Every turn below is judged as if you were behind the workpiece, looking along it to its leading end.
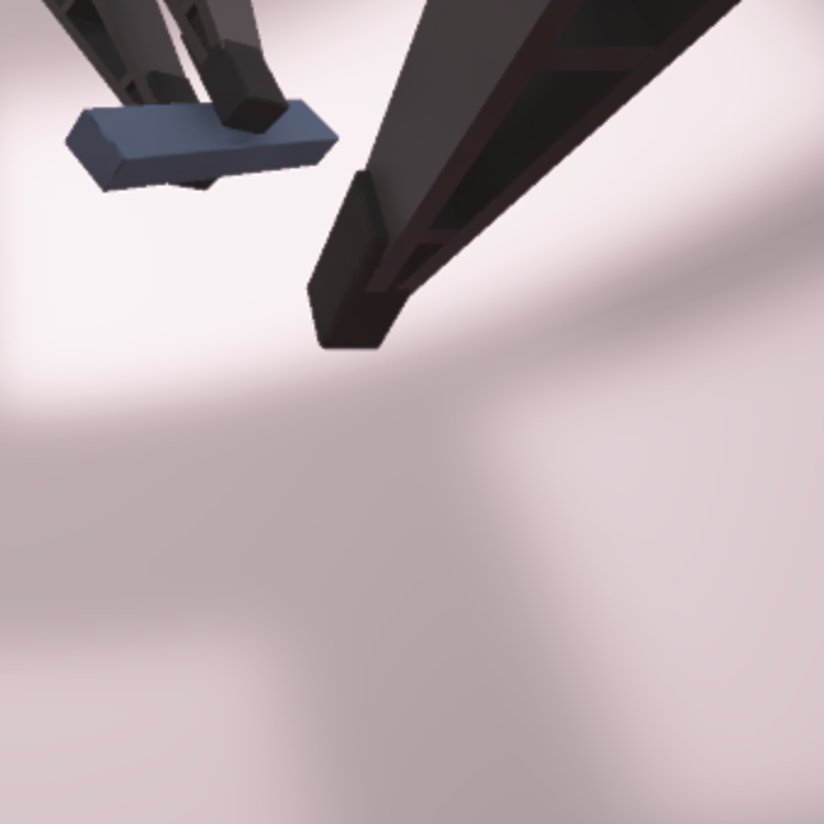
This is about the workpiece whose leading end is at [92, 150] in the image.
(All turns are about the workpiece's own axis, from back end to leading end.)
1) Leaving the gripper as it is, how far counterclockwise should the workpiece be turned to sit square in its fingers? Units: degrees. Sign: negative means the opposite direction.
7
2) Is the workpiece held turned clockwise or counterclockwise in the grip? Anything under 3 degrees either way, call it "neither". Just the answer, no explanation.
clockwise
